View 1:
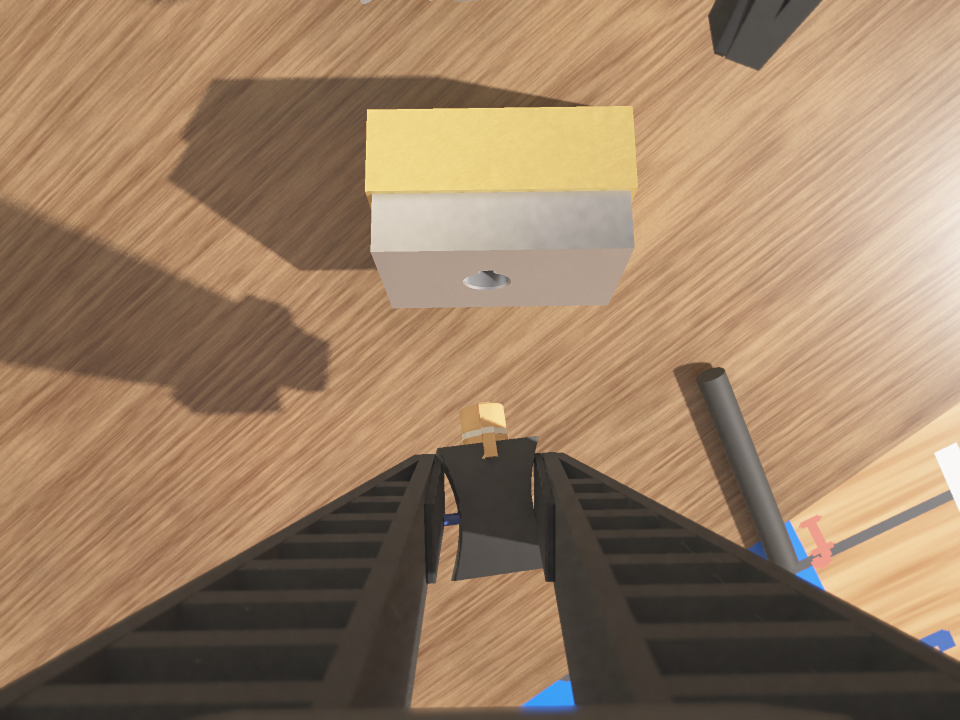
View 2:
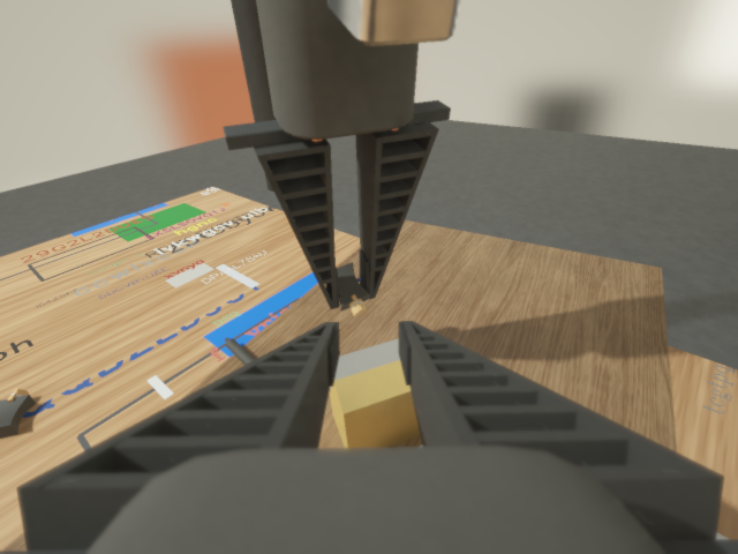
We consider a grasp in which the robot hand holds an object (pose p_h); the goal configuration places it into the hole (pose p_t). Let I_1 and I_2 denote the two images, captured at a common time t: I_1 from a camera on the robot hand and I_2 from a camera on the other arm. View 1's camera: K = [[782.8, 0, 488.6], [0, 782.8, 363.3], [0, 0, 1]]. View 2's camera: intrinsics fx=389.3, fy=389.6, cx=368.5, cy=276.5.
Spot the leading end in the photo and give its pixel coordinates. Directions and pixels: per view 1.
(480, 407)
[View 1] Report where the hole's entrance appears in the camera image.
(487, 281)
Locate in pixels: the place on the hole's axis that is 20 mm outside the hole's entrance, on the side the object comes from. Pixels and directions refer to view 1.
(488, 376)
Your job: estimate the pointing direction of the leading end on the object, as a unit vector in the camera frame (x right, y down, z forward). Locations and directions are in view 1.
[-0.14, -0.96, 0.24]
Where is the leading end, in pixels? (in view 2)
(360, 313)
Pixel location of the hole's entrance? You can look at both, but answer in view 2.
(372, 353)
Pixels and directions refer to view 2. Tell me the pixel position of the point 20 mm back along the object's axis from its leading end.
(346, 286)
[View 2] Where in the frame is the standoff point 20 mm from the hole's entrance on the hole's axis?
(361, 323)
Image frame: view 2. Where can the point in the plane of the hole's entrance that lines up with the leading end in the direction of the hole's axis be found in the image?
(374, 353)
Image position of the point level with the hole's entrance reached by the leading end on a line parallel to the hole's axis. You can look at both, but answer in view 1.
(479, 282)
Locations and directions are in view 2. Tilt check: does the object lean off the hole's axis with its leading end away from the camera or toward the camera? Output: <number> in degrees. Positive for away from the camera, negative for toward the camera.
2
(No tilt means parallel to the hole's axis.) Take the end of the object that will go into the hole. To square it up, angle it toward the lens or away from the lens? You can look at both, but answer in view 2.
Toward the lens
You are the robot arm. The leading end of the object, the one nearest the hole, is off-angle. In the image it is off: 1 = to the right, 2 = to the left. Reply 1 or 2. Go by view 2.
1
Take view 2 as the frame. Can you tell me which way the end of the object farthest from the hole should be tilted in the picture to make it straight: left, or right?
Right
